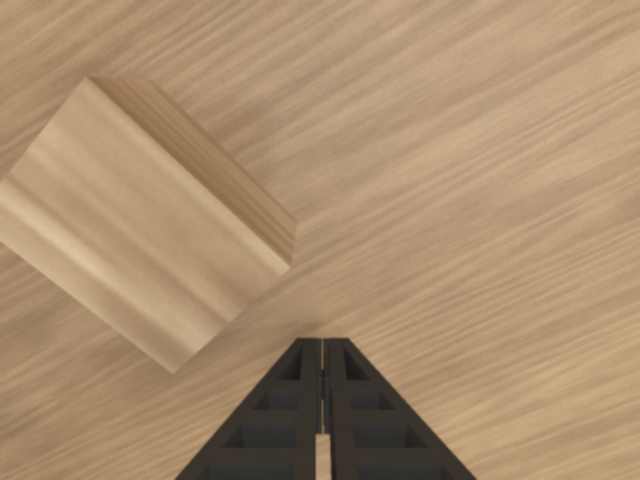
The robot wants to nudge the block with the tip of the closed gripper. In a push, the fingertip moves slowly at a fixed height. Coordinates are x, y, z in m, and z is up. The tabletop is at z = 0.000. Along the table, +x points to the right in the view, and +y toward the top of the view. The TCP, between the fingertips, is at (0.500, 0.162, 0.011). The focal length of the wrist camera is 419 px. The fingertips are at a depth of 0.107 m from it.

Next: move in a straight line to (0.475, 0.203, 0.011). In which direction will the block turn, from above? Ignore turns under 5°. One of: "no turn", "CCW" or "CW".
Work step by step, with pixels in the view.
The push goes from (322, 363) to (212, 207).
In the view, it goes mostly up.
The center of mass is at (162, 220). Projected to the push's height, it's at (168, 215).
The push's line passes right of the center of mass.
Pushing up, right of the center of mass, turns it counterclockwise.
Answer: CCW

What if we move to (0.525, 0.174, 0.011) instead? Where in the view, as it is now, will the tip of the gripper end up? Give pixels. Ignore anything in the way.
(426, 321)

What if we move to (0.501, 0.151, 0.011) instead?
(324, 397)
